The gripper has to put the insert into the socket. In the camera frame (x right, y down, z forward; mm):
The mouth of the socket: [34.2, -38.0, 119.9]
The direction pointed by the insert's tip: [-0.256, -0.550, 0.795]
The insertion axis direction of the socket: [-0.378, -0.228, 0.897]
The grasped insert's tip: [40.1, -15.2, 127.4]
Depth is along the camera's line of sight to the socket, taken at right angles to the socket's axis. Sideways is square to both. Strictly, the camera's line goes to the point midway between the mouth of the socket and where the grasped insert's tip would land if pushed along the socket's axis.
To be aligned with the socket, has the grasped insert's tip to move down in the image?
no
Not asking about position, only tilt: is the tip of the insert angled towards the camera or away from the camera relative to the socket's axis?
away
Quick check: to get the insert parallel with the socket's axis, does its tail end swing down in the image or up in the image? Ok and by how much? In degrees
up, 20.1°
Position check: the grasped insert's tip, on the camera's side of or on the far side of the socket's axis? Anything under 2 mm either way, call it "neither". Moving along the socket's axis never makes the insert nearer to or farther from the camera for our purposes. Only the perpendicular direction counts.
far side
